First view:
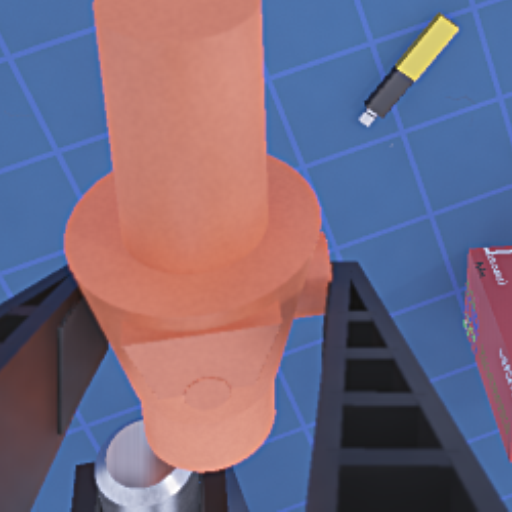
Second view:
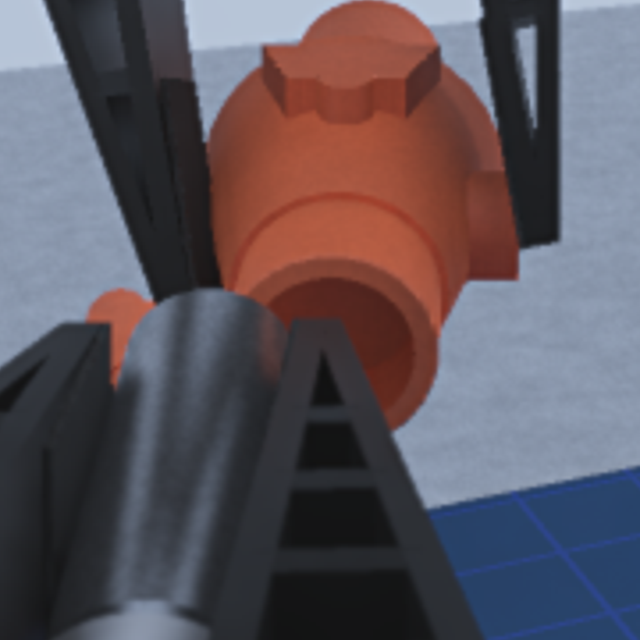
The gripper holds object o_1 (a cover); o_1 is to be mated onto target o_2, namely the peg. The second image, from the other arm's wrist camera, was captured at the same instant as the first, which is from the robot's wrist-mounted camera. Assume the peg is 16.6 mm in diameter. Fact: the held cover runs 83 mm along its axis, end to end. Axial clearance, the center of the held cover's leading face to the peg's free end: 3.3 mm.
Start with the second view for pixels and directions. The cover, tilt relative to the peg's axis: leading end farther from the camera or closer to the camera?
closer
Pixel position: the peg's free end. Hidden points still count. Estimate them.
[213, 352]
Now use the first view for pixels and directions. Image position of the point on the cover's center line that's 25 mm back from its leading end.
[202, 311]
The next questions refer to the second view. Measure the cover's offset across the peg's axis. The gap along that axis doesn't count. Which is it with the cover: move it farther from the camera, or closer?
Move it closer to the camera, 1.1 mm.
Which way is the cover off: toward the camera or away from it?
Away from the camera, 1.1 mm.
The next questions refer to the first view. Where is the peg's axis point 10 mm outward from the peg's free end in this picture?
[138, 418]
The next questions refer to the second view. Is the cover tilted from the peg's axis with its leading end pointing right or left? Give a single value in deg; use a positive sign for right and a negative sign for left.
-1
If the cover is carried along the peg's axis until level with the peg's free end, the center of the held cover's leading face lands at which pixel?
[329, 374]
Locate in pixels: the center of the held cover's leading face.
[330, 354]
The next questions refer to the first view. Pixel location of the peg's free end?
[144, 453]
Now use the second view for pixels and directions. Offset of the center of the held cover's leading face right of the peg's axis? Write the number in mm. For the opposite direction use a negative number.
11.6
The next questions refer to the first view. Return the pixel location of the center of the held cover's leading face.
[210, 415]
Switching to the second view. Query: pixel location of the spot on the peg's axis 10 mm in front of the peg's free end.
[224, 296]
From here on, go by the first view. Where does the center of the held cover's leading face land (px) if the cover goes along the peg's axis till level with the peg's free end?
[211, 427]
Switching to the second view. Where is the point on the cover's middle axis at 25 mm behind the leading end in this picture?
[345, 245]
